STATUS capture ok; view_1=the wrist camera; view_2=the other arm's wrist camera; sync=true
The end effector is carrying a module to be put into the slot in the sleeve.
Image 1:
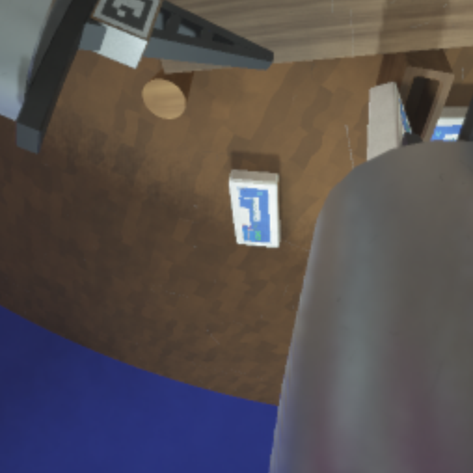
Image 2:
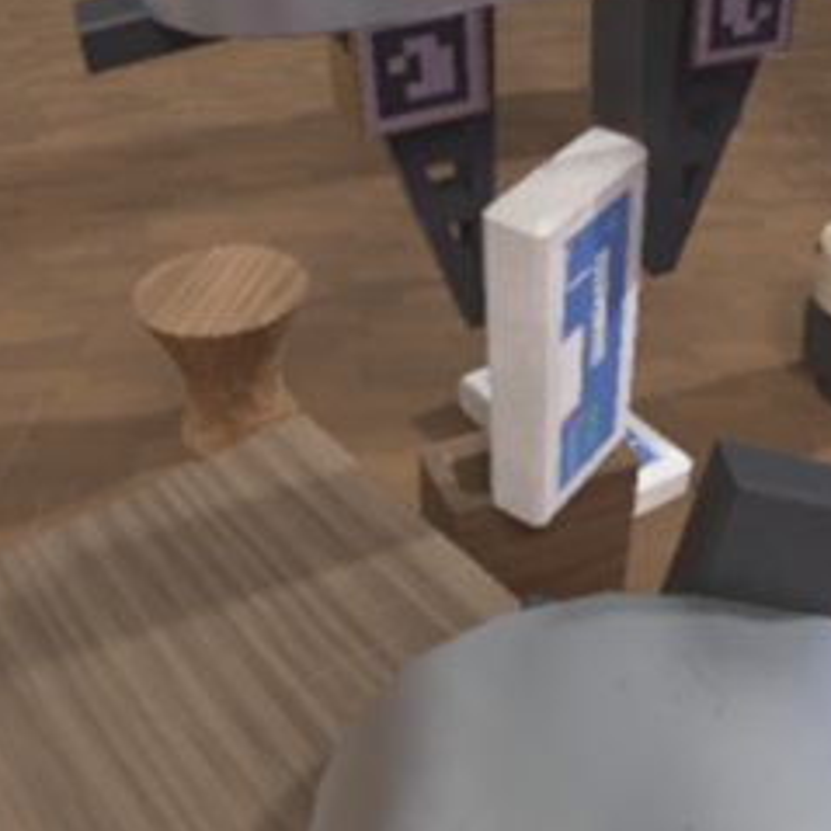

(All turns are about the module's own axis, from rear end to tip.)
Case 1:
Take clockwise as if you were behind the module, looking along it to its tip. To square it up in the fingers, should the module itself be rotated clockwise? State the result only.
Yes
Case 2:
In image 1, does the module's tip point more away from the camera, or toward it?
Away
